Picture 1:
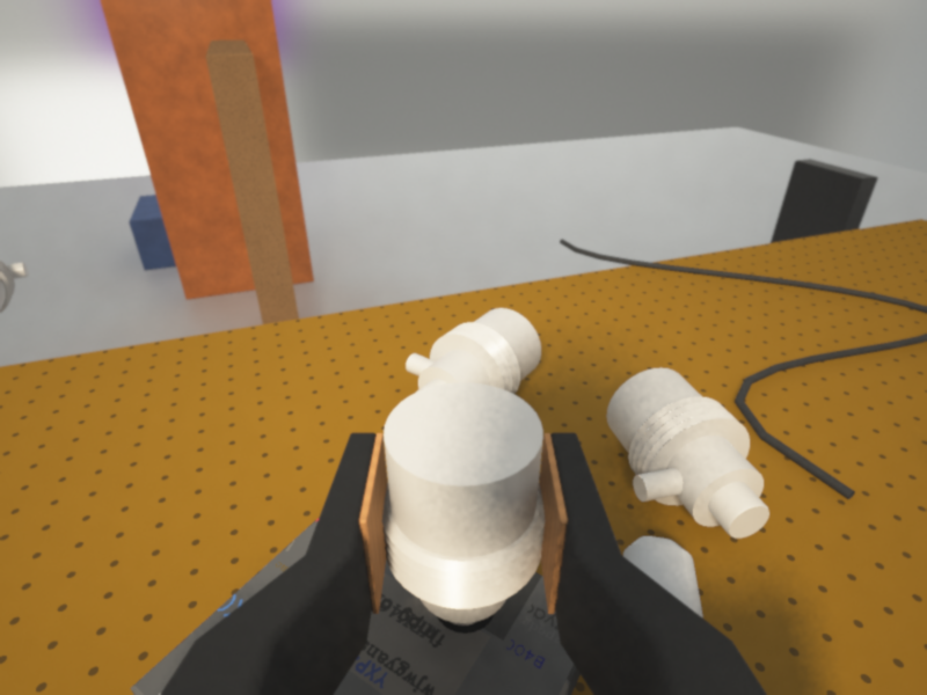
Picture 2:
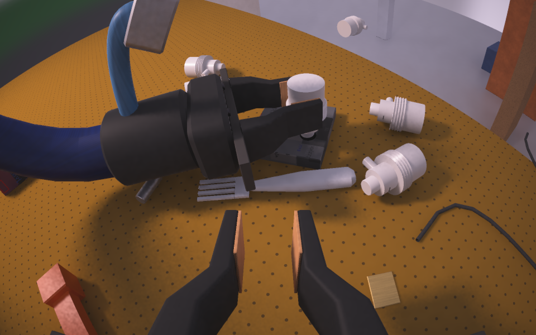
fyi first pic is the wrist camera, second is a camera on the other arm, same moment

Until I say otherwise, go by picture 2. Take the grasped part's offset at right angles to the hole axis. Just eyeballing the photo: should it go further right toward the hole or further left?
It should go further right.
